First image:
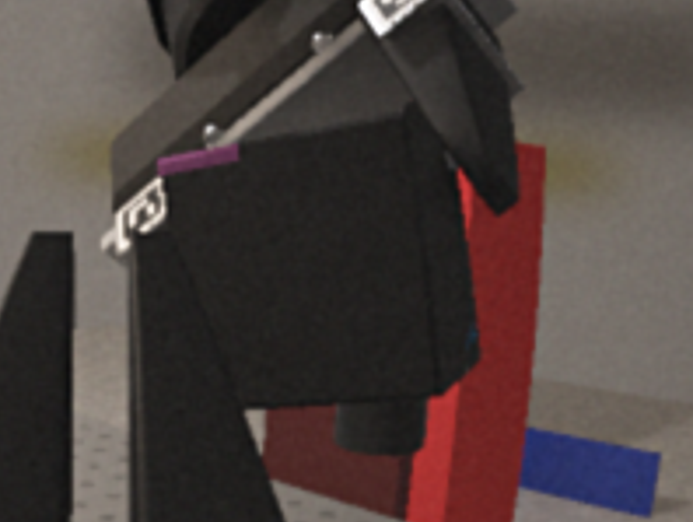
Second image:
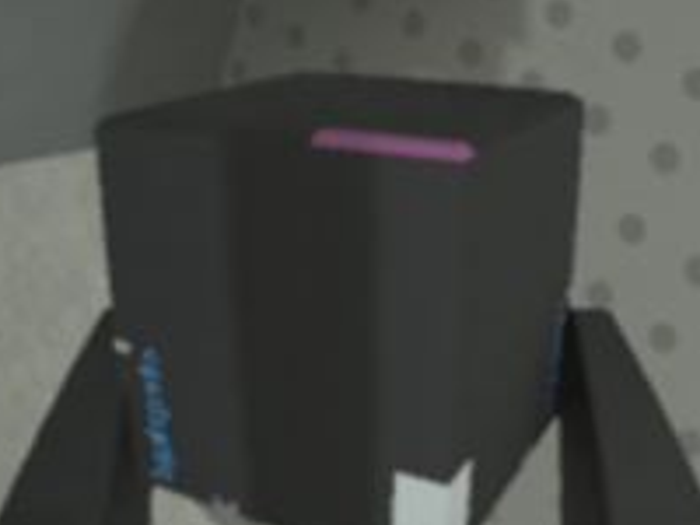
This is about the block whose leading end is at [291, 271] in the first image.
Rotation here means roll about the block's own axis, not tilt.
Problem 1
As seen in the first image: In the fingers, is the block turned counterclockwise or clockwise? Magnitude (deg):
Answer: Clockwise, 28 degrees
